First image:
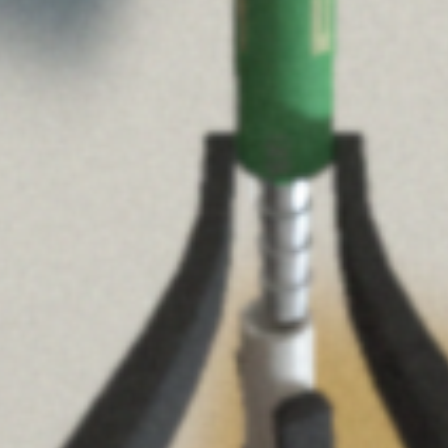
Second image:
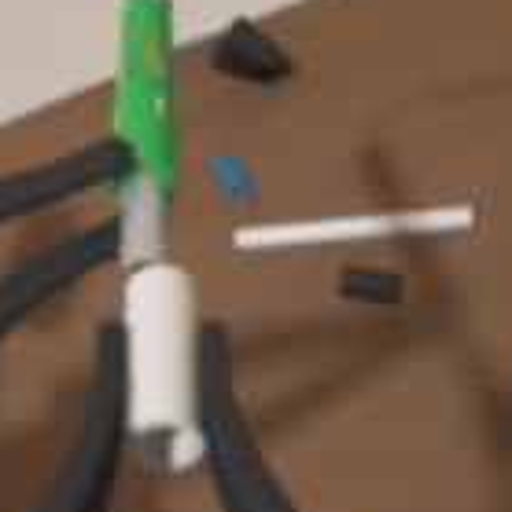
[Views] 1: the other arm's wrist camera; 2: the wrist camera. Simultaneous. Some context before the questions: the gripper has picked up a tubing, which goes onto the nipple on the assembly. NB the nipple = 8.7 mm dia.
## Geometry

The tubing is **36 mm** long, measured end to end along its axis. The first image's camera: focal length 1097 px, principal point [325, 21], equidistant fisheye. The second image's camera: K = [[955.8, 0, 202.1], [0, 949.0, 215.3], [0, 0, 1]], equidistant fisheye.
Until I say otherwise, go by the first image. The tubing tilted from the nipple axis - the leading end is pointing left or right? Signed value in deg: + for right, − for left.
0
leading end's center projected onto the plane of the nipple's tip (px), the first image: [275, 295]
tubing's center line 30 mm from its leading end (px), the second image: [162, 414]
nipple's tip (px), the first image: [284, 306]
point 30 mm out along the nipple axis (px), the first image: [286, 431]
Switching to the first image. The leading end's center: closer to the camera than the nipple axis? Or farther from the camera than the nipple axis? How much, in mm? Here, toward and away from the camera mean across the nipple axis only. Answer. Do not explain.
farther, 2.9 mm
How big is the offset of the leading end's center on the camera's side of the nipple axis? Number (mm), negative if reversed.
-2.9
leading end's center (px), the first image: [275, 316]
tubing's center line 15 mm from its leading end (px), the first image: [276, 379]
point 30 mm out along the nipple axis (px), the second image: [142, 392]
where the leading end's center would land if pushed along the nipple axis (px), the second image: [161, 275]
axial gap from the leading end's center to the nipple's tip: 4.5 mm
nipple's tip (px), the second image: [143, 274]
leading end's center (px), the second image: [161, 291]
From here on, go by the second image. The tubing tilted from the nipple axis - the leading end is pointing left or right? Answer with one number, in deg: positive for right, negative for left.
0
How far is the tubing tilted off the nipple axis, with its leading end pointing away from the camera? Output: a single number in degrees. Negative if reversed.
0
